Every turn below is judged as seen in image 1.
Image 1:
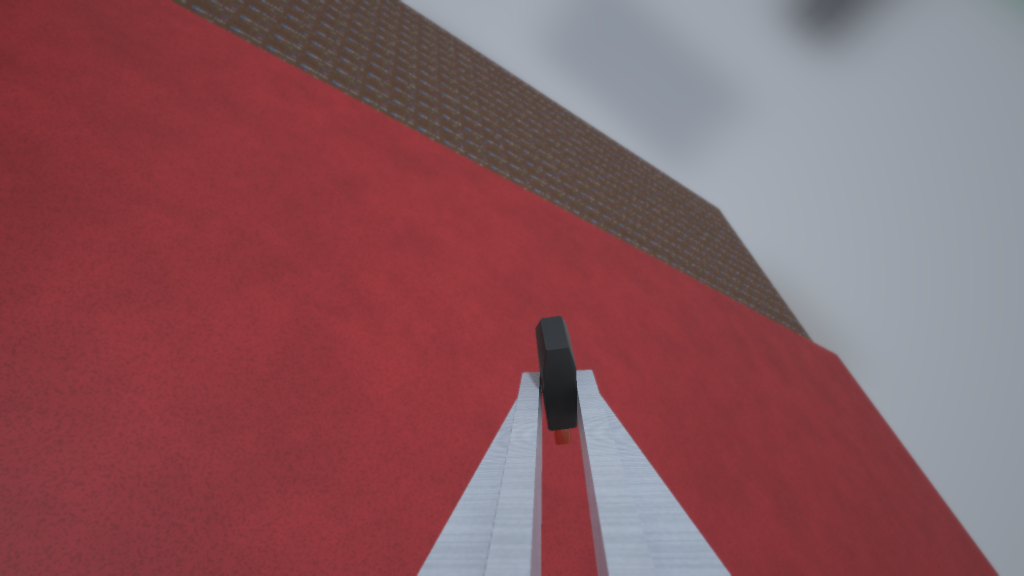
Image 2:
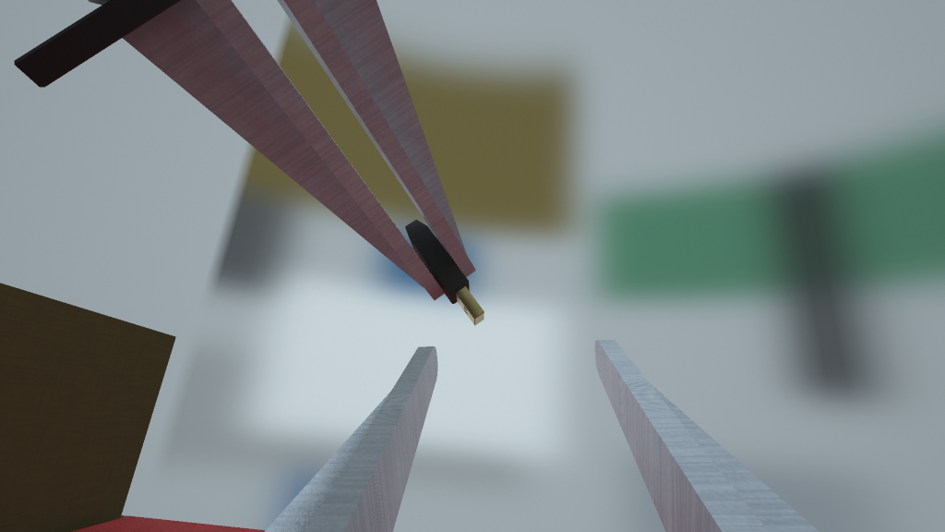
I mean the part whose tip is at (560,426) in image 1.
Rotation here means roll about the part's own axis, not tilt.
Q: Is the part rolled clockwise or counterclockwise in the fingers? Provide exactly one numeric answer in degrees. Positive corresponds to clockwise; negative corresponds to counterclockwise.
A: -6
